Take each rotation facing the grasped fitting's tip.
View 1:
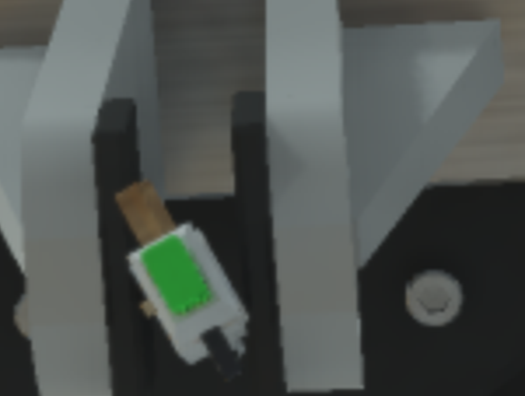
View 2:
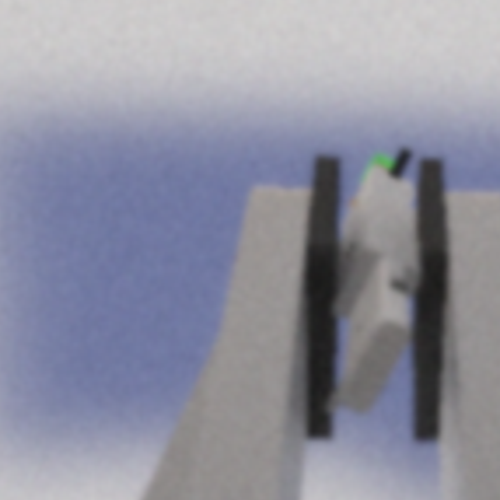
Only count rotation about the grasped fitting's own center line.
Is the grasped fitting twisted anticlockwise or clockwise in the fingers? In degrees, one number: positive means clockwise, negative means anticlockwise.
-26
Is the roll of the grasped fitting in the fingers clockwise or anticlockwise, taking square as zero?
anticlockwise
